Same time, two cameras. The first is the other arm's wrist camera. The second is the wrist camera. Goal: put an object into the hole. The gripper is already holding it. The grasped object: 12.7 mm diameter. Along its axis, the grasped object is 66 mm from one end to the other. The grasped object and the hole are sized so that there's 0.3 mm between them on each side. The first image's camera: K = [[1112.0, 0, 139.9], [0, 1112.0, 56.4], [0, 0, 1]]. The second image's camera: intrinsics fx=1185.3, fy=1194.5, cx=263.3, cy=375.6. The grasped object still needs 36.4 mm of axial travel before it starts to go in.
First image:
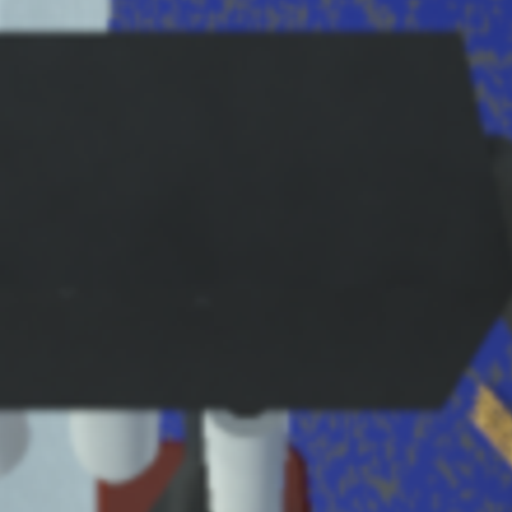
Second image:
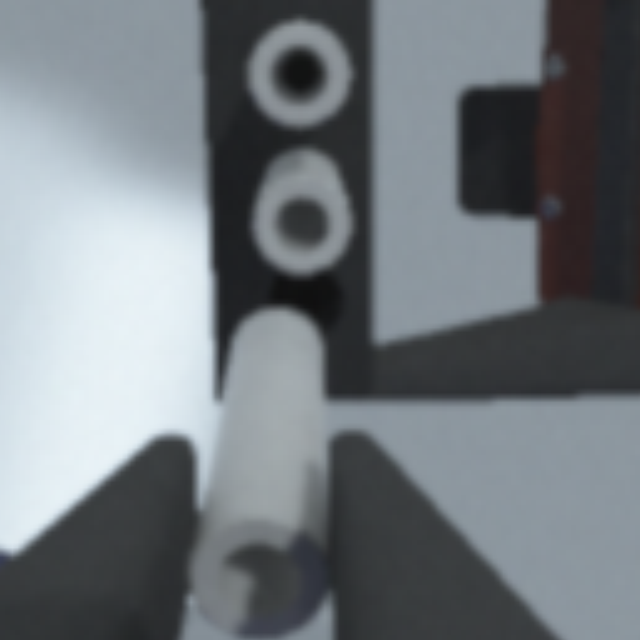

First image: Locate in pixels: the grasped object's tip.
[246, 394]

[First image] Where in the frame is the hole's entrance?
[272, 312]

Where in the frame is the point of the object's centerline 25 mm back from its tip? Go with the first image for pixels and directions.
[246, 449]

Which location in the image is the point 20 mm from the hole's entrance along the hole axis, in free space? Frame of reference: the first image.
[257, 377]

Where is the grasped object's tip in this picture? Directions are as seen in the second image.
[277, 353]

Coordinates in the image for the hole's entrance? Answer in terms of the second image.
[304, 303]

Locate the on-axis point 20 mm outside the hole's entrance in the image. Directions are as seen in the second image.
[304, 328]

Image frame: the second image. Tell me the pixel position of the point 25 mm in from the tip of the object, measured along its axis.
[272, 416]

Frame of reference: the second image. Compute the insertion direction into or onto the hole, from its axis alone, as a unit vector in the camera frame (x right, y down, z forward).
[0.03, -0.25, 0.97]

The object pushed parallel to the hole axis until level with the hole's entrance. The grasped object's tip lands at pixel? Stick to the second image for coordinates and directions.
[281, 303]

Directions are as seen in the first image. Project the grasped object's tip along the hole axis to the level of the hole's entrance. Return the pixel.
[269, 281]

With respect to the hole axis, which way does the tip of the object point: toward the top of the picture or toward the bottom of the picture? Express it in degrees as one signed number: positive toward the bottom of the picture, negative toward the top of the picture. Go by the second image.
-4

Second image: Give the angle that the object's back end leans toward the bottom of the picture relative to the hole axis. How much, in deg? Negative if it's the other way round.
4

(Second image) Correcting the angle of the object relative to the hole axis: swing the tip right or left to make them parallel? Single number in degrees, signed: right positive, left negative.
0

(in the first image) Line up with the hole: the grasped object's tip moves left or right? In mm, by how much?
1.1 mm right

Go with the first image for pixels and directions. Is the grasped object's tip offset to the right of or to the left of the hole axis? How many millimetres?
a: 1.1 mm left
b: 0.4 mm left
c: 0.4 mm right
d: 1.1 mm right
a
